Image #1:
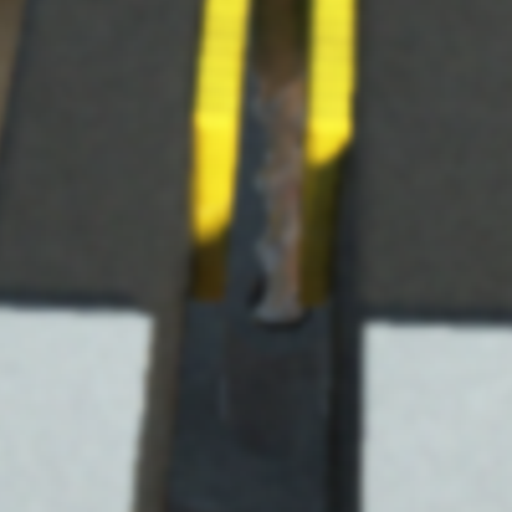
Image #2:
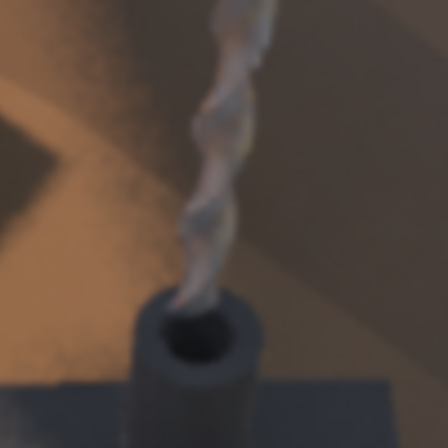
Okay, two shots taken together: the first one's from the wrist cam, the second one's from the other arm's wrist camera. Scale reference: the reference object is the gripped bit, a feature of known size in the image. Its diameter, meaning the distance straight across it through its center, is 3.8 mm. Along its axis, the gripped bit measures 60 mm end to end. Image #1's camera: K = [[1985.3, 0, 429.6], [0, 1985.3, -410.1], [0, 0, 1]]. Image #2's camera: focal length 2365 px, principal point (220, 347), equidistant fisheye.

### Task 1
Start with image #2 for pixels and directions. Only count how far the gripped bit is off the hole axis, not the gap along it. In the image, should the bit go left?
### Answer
No
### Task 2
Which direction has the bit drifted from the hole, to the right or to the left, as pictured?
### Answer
It has drifted to the left.
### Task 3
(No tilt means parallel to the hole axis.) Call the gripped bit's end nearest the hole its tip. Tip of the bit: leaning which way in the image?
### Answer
Left
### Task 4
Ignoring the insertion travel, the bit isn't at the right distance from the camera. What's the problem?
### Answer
It's too far from the camera.
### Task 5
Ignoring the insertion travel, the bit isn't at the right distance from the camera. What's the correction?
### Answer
Bring it closer to the camera.
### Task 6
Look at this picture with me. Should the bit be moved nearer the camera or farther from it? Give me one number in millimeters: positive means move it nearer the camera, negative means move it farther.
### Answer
+1 mm
